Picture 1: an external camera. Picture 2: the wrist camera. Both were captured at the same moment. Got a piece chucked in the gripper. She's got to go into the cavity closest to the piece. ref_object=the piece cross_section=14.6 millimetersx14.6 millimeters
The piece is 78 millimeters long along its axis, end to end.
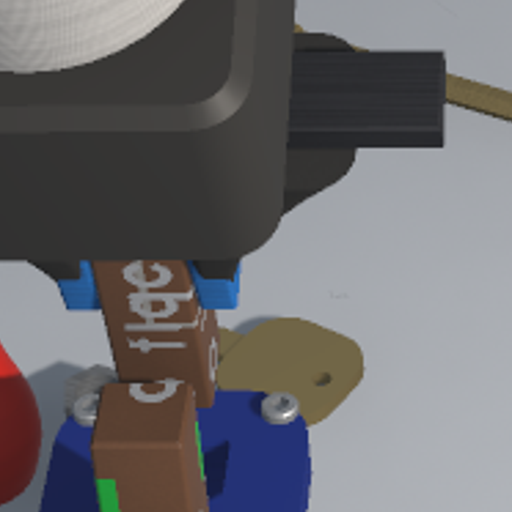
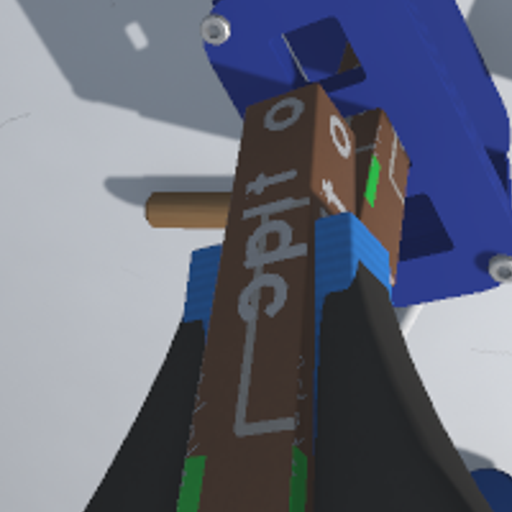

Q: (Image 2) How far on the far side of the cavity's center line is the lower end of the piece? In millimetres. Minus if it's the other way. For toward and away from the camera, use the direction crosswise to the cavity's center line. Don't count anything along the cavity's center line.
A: -0.6
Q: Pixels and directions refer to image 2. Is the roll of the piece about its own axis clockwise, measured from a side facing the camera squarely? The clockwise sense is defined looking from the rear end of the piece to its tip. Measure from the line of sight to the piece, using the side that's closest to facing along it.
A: no
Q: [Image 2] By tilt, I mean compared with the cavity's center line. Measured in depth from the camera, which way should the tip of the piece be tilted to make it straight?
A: Away from the camera
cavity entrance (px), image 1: (179, 471)
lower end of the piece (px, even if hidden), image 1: (172, 372)
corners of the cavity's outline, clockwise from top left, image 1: (138, 439), (230, 438), (221, 504), (126, 505)
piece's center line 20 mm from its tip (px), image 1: (158, 305)
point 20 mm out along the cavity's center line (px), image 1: (167, 386)
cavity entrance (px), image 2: (317, 59)
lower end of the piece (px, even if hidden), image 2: (300, 119)
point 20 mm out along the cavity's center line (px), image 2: (298, 110)
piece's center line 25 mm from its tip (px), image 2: (290, 238)
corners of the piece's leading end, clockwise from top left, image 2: (250, 106), (316, 83), (351, 133), (286, 153)
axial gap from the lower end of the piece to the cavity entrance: 23.4 mm
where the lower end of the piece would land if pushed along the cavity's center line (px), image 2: (322, 58)
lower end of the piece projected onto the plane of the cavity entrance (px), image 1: (186, 472)
